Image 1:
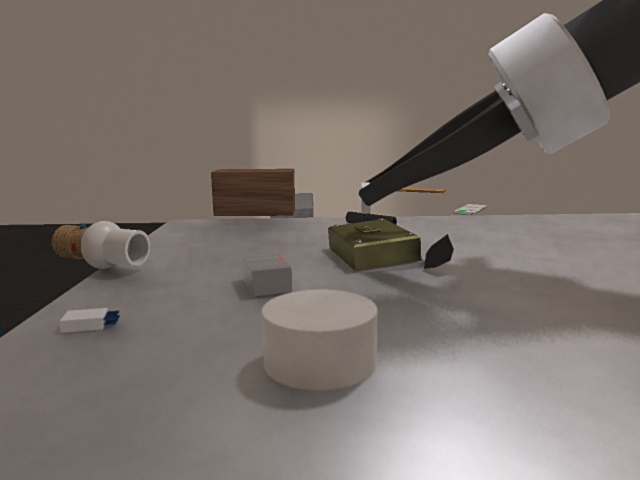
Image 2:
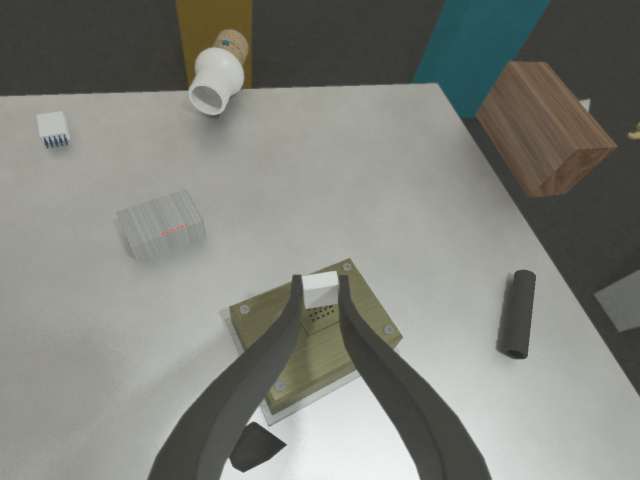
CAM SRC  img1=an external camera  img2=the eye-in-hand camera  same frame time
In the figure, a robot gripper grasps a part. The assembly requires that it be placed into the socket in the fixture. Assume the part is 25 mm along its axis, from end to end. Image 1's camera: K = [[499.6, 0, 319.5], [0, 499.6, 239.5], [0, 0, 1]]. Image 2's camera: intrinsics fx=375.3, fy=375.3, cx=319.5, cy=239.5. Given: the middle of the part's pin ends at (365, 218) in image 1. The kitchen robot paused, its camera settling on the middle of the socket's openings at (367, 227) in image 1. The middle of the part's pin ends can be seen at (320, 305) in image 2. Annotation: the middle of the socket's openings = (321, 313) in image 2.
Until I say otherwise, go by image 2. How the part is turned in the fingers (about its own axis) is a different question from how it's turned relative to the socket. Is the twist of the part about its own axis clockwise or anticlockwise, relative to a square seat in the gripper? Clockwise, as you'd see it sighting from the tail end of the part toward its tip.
anticlockwise

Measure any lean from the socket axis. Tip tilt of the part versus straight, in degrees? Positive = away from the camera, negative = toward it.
+5.5°

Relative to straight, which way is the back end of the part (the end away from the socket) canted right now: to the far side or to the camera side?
Camera side

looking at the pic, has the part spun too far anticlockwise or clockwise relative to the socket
clockwise

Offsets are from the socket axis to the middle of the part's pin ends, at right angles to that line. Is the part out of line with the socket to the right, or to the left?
left

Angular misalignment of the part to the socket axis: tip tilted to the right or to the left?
right

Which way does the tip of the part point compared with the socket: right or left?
Right
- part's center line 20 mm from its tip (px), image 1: (365, 191)
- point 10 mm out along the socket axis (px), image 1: (366, 214)
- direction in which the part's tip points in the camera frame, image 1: [0.05, 0.93, 0.37]
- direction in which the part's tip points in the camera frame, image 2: [0.00, 0.54, 0.84]
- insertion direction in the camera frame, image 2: [-0.12, 0.59, 0.80]
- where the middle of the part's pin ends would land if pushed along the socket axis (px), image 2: (318, 312)
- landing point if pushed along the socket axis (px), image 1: (366, 228)
